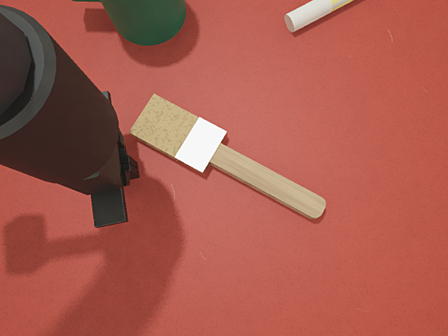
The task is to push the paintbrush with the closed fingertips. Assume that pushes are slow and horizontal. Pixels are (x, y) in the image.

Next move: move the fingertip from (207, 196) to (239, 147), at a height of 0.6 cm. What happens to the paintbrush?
It slides, and turns counterclockwise by about 15° (seen from above).
